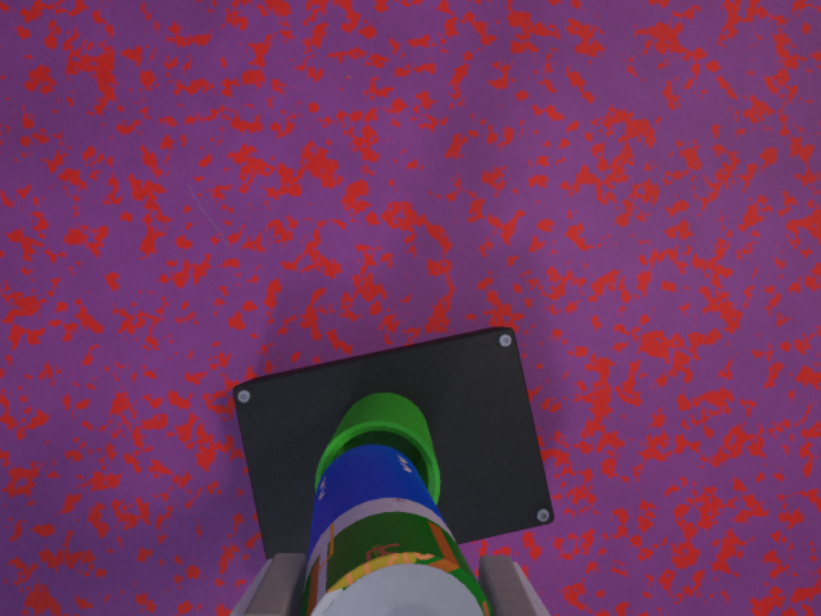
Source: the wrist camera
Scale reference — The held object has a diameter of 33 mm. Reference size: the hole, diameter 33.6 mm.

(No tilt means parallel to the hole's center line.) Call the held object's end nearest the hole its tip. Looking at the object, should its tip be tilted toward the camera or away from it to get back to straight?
toward
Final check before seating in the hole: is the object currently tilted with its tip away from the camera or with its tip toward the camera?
It is tilted with its tip 2° away from the camera.
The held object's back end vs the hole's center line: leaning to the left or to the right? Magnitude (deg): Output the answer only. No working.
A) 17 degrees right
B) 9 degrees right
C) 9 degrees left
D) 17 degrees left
B
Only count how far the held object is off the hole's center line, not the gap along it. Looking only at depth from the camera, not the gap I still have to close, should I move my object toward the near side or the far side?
Toward the near side.
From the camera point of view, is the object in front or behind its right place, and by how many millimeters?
Behind, 1.5 mm
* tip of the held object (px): [370, 498]
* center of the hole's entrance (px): [377, 483]
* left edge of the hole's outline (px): [326, 476]
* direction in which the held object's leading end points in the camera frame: [-0.18, 0.04, 0.98]
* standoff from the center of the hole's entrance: 8.1 mm
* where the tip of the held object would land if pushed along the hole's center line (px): [371, 487]
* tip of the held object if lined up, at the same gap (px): [376, 494]
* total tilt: 9 degrees
